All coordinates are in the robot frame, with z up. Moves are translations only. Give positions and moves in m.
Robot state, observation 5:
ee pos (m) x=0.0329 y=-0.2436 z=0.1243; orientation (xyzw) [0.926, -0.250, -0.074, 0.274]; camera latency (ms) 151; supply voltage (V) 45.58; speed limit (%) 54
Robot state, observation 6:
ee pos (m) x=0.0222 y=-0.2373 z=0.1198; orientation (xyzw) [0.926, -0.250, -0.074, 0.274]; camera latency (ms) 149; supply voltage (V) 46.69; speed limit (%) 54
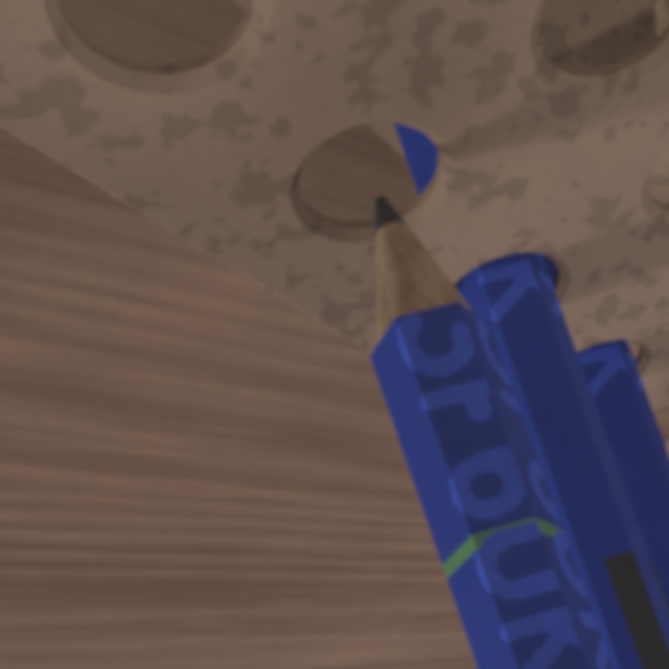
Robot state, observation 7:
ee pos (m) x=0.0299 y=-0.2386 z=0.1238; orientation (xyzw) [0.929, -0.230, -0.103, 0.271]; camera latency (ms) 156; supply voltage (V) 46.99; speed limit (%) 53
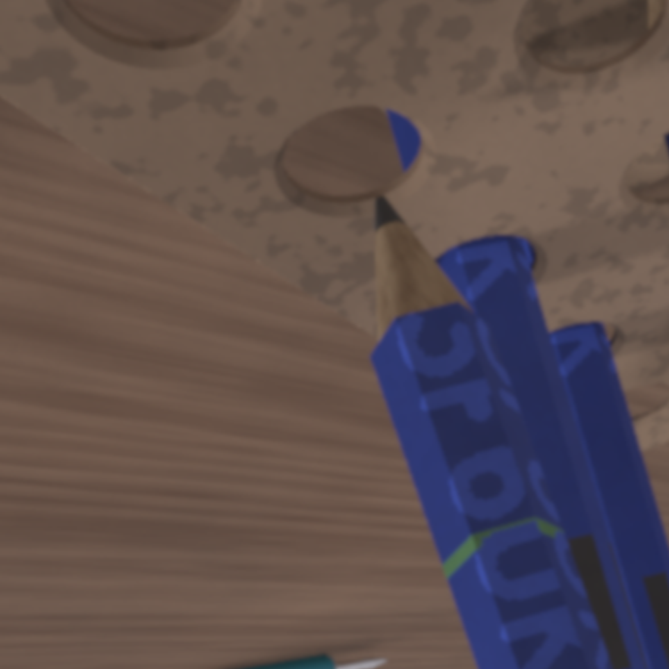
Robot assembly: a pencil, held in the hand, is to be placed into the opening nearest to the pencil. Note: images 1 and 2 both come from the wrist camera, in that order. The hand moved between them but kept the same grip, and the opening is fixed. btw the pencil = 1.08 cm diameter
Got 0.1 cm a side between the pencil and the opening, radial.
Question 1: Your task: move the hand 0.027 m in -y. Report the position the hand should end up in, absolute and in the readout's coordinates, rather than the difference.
x=0.0299 y=-0.2656 z=0.1238
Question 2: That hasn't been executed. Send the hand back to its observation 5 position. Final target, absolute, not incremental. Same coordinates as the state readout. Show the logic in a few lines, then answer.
Now at x=0.0299 y=-0.2386 z=0.1238
Move by x=0.0030 y=-0.0050 z=0.0005
x: 0.0299 + 0.0030 = 0.0329
y: -0.2386 - 0.0050 = -0.2436
z: 0.1238 + 0.0005 = 0.1243
Answer: x=0.0329 y=-0.2436 z=0.1243
